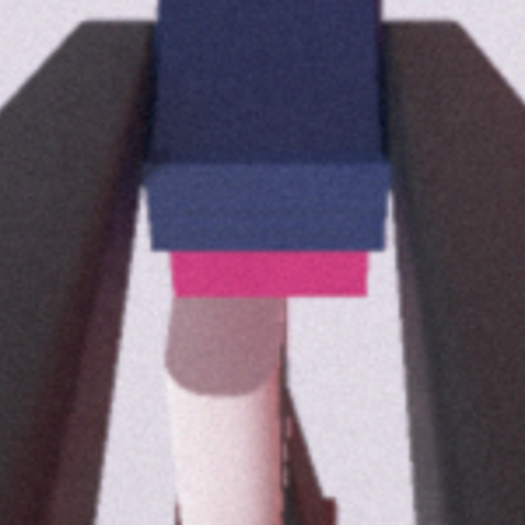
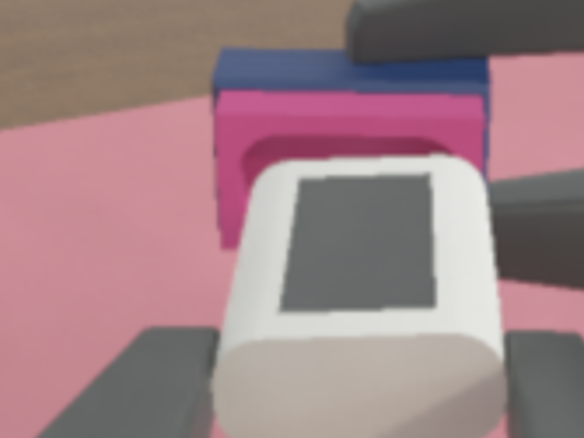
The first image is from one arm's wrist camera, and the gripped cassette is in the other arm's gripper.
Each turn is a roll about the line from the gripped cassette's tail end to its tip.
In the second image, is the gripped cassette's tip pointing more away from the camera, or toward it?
Away
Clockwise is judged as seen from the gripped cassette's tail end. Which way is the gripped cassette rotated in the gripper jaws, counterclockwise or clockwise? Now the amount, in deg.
Counterclockwise, 2.9°
